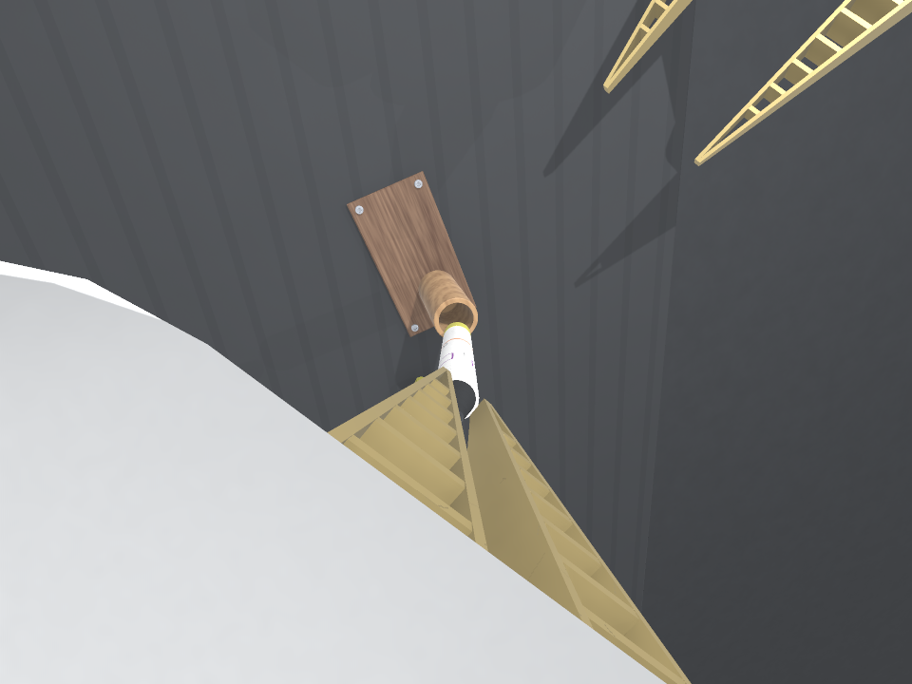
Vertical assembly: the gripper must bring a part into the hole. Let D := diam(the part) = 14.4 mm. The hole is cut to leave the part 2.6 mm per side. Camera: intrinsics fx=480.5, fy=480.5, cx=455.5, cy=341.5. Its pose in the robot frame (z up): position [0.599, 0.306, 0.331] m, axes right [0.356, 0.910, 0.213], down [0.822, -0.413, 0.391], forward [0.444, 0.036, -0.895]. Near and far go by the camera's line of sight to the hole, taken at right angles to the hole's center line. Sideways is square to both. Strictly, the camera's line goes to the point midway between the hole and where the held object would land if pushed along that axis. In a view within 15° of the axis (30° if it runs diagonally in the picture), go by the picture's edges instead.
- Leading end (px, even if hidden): [457, 335]
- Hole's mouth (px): [456, 319]
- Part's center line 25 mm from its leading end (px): [457, 344]
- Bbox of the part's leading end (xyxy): [445, 323, 468, 346]
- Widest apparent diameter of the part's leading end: 23 px
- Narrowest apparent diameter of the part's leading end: 22 px
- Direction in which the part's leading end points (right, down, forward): [0.01, -0.20, 0.98]
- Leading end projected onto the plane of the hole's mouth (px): [454, 329]
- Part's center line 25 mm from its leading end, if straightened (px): [468, 354]
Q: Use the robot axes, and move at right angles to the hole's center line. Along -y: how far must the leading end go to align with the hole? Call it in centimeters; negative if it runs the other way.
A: -0.32
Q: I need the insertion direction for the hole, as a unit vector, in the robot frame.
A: [0.00, 0.00, -1.00]
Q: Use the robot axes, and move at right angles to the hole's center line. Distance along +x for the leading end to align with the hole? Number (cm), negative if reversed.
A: -0.49
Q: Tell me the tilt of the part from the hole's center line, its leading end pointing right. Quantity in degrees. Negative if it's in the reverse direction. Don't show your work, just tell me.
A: 5
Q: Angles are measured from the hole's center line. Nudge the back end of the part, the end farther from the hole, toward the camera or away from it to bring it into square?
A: Away from it
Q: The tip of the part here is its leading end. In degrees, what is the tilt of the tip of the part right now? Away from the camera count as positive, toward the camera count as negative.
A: +17°
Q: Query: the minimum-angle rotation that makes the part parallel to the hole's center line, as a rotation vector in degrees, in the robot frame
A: [-7, 16, 0]
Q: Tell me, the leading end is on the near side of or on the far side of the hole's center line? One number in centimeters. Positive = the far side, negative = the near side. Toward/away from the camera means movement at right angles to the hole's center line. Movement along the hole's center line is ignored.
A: 0.45
